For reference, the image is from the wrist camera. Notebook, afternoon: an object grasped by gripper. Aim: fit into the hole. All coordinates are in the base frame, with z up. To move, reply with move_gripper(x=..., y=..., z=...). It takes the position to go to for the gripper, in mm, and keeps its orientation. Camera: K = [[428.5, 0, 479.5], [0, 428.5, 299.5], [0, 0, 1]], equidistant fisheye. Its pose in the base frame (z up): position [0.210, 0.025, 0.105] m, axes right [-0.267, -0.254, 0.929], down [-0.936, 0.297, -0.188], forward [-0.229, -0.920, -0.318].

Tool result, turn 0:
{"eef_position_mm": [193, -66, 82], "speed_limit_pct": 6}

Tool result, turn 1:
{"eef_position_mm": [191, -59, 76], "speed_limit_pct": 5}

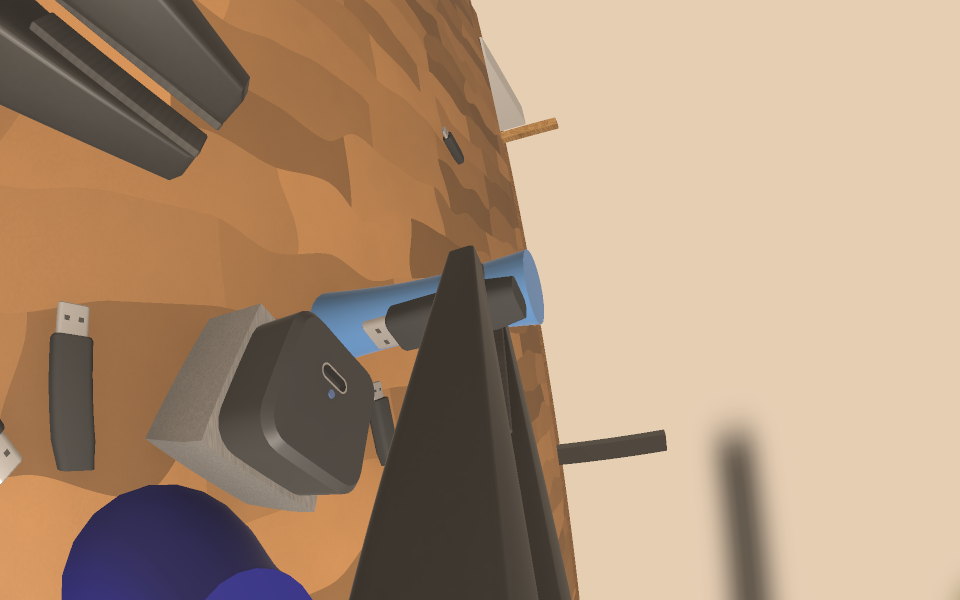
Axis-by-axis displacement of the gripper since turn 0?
[-2, 7, -6]
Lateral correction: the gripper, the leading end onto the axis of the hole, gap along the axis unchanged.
move_gripper(x=185, y=-54, z=77)
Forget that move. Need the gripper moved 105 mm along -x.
move_gripper(x=86, y=-59, z=76)
